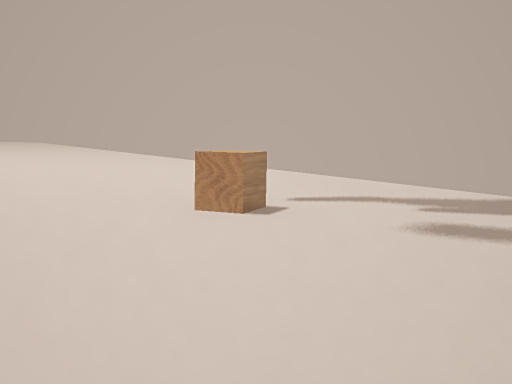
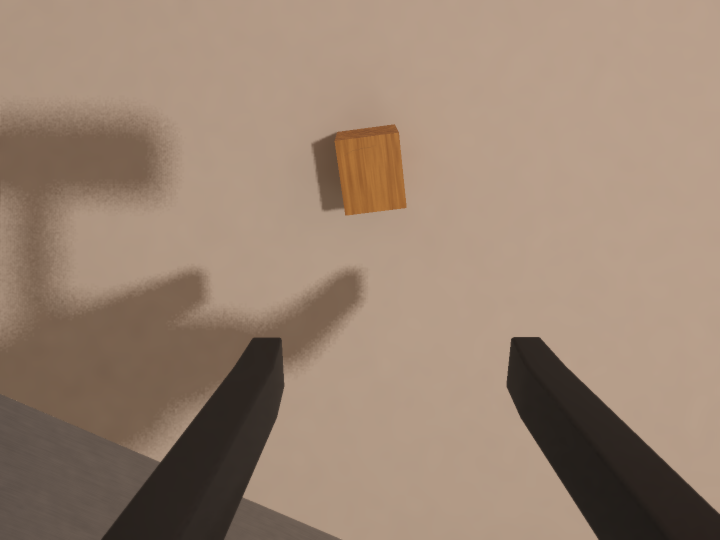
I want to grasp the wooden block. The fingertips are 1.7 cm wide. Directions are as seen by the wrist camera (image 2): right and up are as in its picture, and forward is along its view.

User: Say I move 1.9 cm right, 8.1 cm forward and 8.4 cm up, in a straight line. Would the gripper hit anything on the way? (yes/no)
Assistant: yes
